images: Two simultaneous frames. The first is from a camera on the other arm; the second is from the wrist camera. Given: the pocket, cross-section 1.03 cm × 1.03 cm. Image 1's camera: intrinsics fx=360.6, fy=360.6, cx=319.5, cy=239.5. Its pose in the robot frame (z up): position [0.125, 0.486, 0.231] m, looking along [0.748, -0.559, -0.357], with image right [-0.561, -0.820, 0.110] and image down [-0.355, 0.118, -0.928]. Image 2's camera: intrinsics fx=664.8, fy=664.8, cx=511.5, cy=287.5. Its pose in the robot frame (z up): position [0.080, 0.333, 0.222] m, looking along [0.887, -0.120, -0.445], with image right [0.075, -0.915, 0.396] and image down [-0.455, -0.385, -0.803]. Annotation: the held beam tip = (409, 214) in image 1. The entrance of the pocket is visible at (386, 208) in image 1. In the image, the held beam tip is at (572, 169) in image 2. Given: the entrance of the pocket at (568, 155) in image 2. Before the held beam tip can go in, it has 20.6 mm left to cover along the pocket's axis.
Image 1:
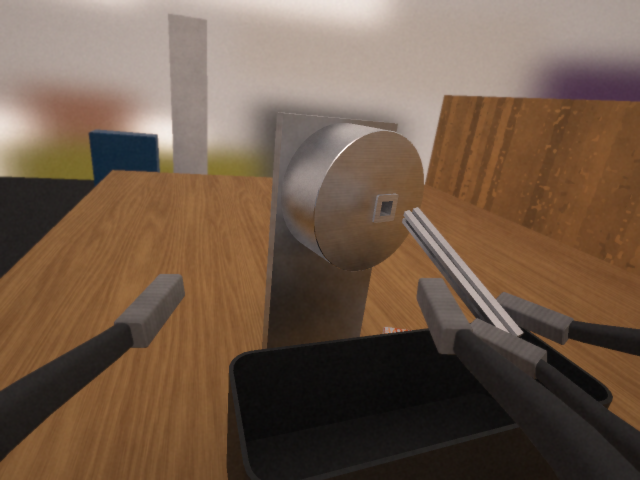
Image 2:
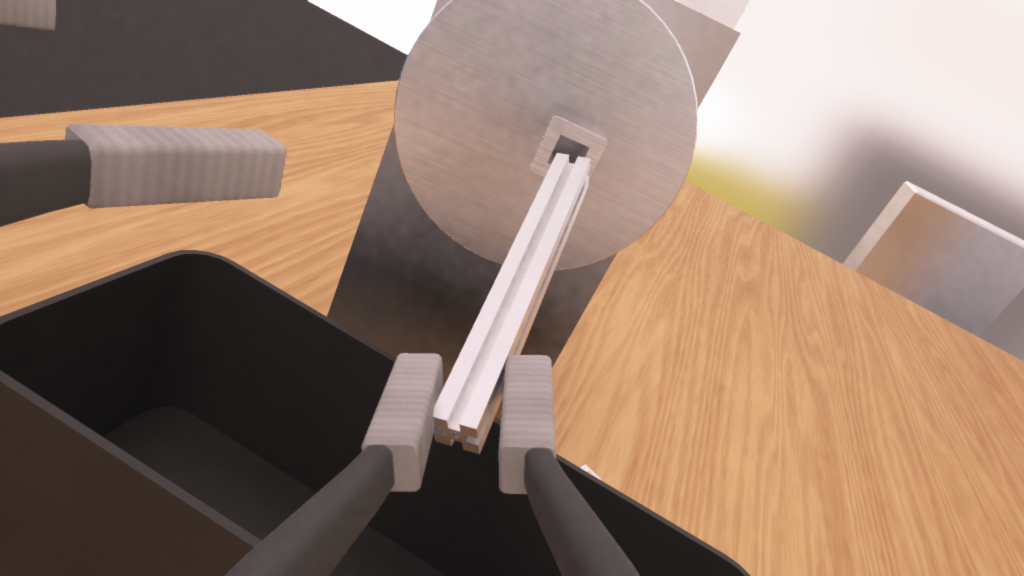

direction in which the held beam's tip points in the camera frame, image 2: [0.32, -0.70, 0.64]
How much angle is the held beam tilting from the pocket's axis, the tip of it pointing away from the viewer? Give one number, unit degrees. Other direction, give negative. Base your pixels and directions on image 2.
-19
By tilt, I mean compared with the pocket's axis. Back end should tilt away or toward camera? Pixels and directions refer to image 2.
toward
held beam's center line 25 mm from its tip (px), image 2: (549, 223)
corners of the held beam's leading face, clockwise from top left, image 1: (404, 211), (418, 207), (415, 217), (402, 222)
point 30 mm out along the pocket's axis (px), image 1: (419, 222)
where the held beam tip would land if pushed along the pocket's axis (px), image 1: (387, 205)
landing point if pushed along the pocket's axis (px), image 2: (572, 150)
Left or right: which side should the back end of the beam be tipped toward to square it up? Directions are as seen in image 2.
Right
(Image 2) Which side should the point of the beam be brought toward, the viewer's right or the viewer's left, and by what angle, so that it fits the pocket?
The viewer's left, 15°
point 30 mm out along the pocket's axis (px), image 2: (568, 184)
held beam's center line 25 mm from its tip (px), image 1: (432, 242)
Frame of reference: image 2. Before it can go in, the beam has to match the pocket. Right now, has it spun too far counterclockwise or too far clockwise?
counterclockwise
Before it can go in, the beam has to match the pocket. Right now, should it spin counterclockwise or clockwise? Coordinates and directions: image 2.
clockwise
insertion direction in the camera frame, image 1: [-0.56, -0.35, 0.75]
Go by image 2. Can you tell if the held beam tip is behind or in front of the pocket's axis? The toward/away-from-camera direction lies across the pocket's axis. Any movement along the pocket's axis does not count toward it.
in front
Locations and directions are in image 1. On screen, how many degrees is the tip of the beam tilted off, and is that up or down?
24°, up
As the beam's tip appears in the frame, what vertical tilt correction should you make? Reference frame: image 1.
Tip tilted down
